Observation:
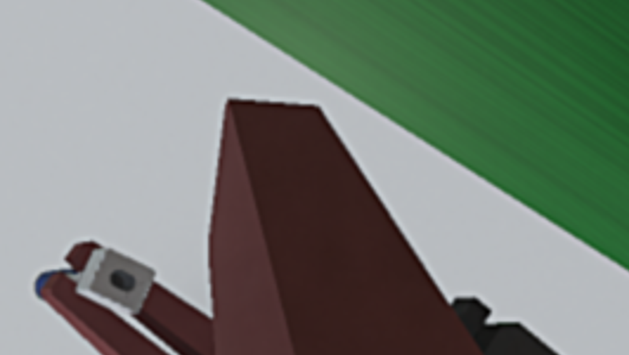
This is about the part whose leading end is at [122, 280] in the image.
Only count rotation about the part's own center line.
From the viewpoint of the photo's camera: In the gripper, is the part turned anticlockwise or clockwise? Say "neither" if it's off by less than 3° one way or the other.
Anticlockwise
